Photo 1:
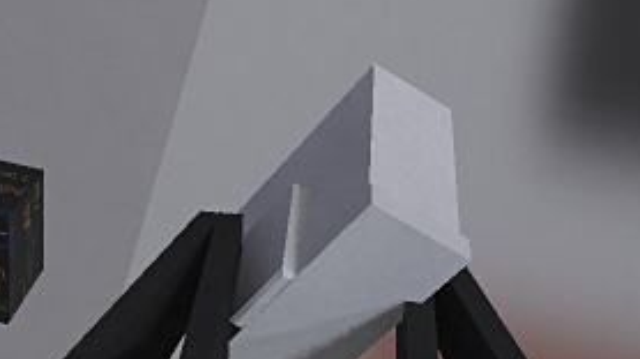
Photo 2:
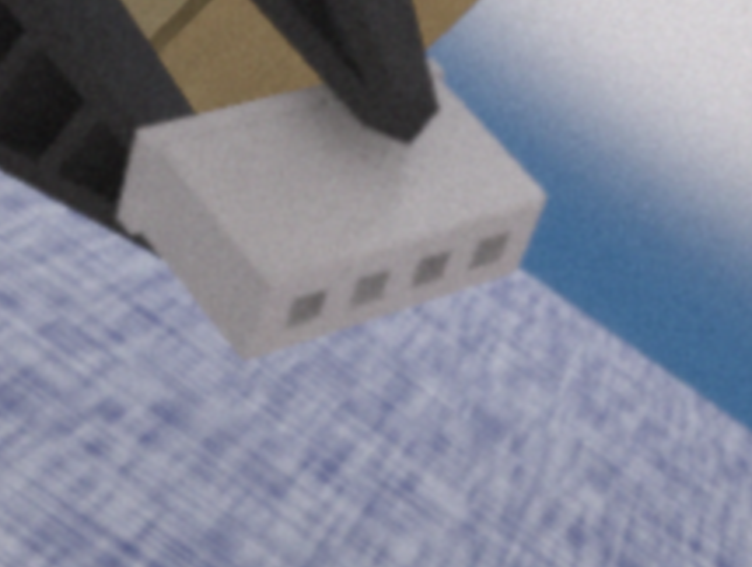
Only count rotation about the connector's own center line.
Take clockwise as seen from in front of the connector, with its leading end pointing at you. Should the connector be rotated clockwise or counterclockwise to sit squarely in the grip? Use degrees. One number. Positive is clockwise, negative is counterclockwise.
31.5
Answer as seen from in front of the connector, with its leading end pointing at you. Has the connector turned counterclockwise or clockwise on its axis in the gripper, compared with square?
Counterclockwise
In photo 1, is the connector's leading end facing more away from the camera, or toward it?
Away
